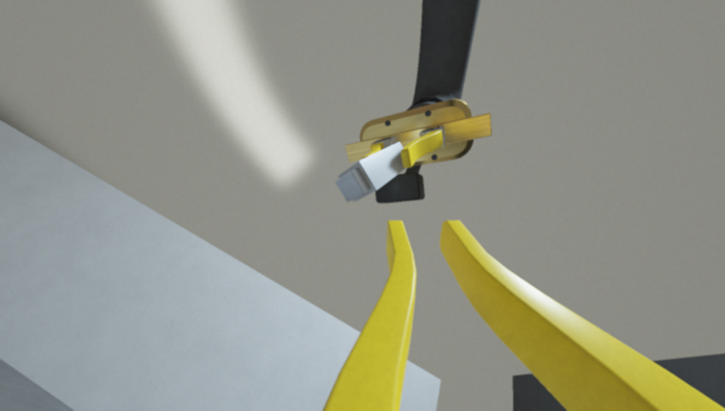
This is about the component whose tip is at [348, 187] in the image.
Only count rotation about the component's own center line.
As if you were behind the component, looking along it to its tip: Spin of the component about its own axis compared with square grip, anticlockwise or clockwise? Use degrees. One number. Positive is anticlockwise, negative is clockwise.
-21
